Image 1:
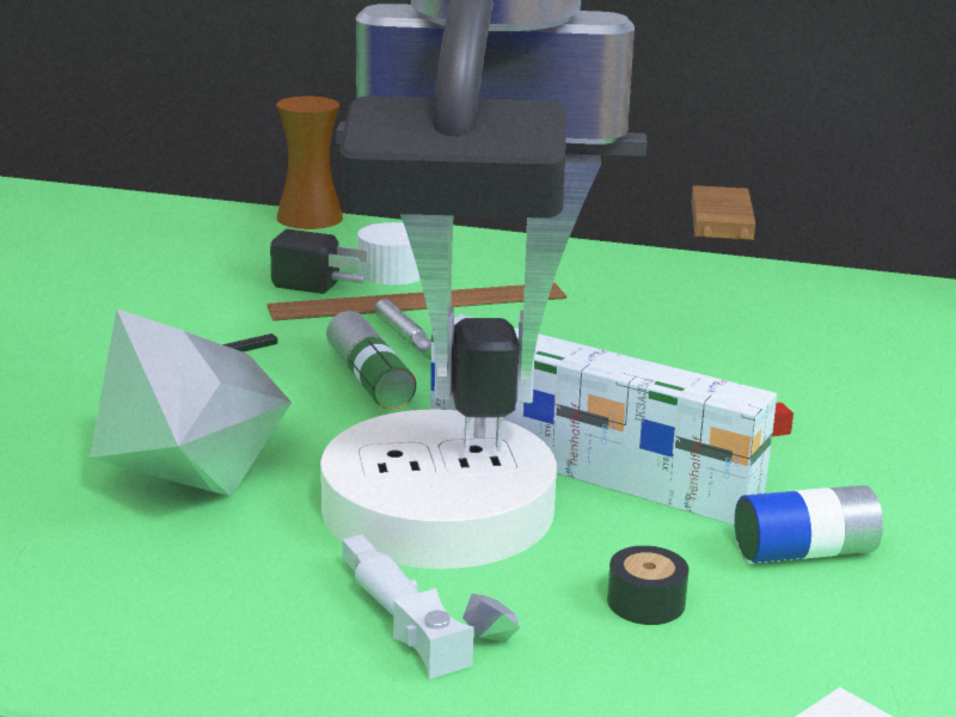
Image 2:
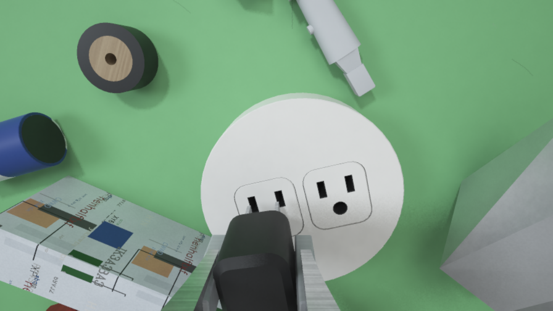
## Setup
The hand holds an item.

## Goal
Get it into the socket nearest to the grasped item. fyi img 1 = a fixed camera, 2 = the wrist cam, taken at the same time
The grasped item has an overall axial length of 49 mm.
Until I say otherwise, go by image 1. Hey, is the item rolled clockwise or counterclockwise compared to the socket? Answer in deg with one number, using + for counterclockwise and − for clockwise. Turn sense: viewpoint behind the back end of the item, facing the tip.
-4
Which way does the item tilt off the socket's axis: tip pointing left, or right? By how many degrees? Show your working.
Tip at (480, 443)
30 mm back along its center line: (484, 375)
If it were straight, that would be at (483, 375)
The difference has a component of 1.1 px right
At about 2.56 px/mm, that's 1.1 / 2.56 = 0.4 mm
Its back end leans asin(0.4 / 30) = 1° that way, so its tip points left
Final answer: 1° left
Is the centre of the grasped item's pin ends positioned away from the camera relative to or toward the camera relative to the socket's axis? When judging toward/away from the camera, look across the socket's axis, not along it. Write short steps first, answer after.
Image 1: tip at (480, 443), socket at (477, 456)
Image 2: tip at (266, 219), socket at (269, 211)
Let g be the gap along the axis, d the offset away from image 1's camera, and s the offset to the right in image 1
s ≈ 1.3 mm
In image 1 it looks 5.1 mm out along the axis: 0.88 g + 0.47 d = 5.1
In image 2 it looks 3.8 mm out along the axis: 0.47 g + 0.88 d + 0.12 s = 3.8
Solving: g = 5.0 mm, d = 1.5 mm
Final answer: away
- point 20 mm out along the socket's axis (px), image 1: (478, 411)
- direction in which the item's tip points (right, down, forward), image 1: [-0.04, 0.91, 0.40]
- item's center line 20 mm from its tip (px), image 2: (262, 245)
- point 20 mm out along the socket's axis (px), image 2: (267, 234)
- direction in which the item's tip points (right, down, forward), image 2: [0.04, -0.31, 0.95]
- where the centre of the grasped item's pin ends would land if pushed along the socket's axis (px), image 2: (266, 214)
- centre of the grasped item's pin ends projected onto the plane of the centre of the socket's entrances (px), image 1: (480, 454)
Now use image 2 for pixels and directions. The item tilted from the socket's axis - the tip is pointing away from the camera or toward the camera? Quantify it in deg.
0°
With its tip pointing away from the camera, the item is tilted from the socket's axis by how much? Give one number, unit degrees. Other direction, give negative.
0
